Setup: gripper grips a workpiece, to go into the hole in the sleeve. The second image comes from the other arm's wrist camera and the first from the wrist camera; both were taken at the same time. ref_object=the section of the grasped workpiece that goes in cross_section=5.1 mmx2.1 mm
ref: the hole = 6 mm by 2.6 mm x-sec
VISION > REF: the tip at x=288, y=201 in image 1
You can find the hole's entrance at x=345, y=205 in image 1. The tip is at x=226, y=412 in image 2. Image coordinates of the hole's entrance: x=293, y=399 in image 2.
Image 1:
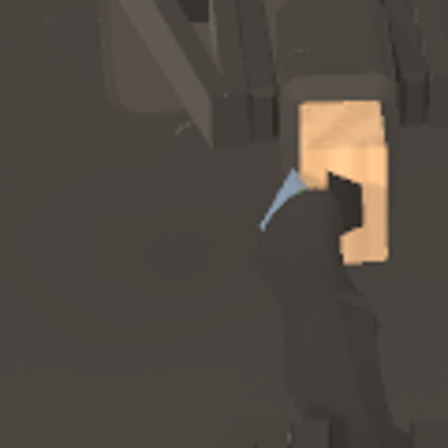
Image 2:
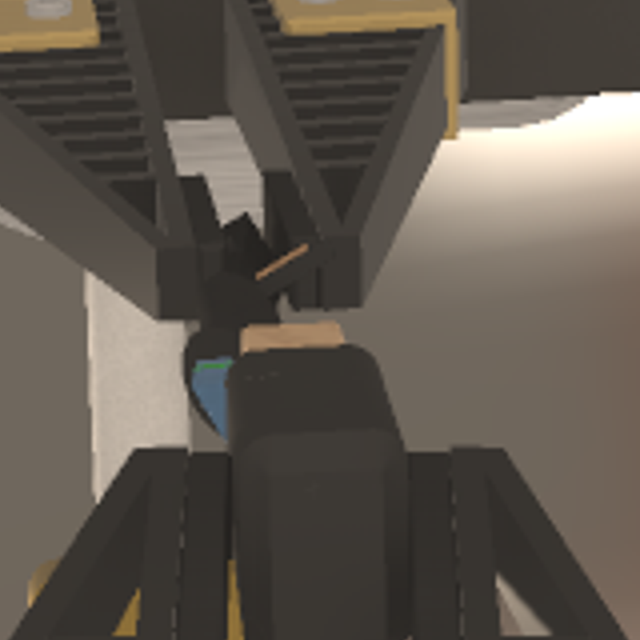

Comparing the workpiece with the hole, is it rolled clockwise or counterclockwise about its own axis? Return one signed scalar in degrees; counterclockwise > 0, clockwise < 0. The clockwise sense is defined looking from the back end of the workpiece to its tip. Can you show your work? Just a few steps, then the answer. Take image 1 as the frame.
Across its tip, its midline runs from x=276, y=196 to x=300, y=207
Matched to the hole, that would run from x=274, y=203 to x=302, y=200
So it's rolled about 30° clockwise
Answer: -30

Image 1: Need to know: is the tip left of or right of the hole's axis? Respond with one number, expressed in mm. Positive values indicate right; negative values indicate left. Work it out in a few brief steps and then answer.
Tip at x=288, y=201, hole at x=345, y=205
Gap along the axis ≈ 0.3 mm
Pushed straight in, it lands at x=288, y=199
Its miss has a component of 56.4 px left
Scale that way ≈ 13.5 px/mm
Offset = 56.4 / 13.5 = 4.2 mm
Answer: -4.2

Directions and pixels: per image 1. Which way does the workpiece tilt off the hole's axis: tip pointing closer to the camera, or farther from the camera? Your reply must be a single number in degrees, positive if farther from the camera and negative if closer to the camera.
4

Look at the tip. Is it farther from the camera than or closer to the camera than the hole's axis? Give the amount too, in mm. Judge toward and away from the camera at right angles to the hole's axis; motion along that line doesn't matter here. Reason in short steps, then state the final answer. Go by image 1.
Tip at x=288, y=201, hole at x=345, y=205
Gap along the axis ≈ 0.3 mm
Pushed straight in, it lands at x=288, y=199
Its miss has a component of 11.2 px closer to the camera
Scale that way ≈ 11.97 px/mm
Offset = 11.2 / 11.97 = 0.9 mm
Answer: 0.9 mm closer
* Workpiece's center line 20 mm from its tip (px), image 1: x=326, y=335
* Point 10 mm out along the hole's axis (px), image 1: x=352, y=280
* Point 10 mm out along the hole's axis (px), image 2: x=281, y=346
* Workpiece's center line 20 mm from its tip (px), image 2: x=240, y=333
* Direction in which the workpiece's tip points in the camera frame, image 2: [-0.01, -0.01, -1.00]
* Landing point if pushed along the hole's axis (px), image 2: x=226, y=414
